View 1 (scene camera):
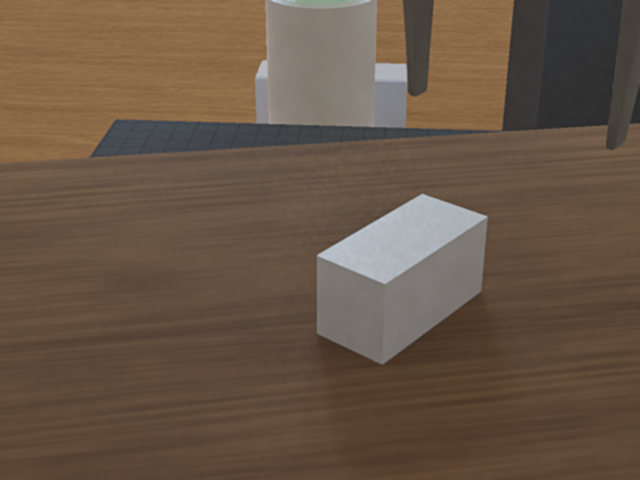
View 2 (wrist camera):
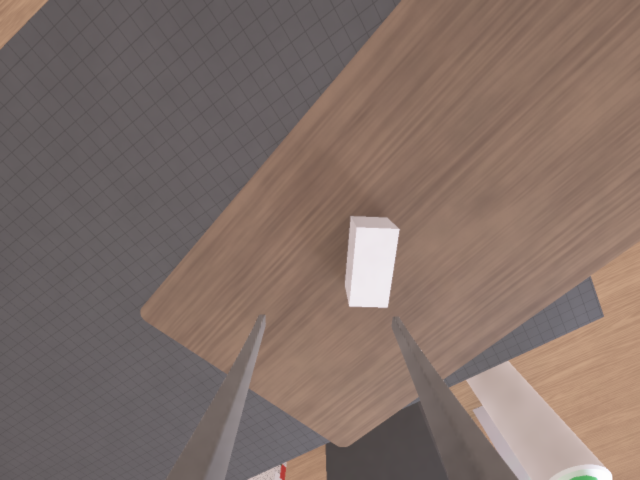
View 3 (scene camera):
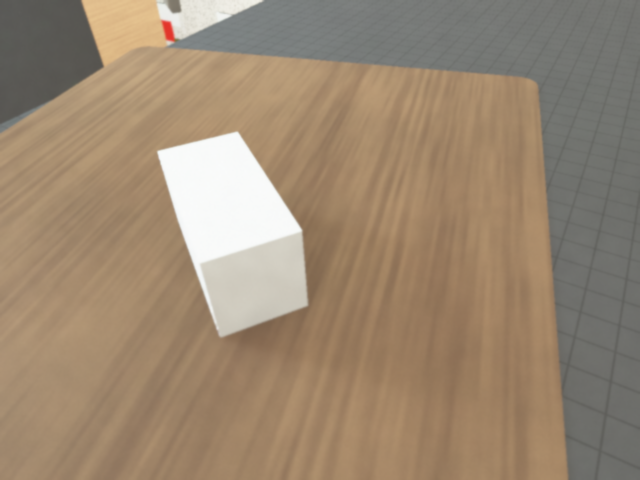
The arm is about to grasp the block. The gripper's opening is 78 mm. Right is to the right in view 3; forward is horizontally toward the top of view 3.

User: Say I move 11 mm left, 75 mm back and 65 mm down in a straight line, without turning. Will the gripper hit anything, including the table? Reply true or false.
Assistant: false
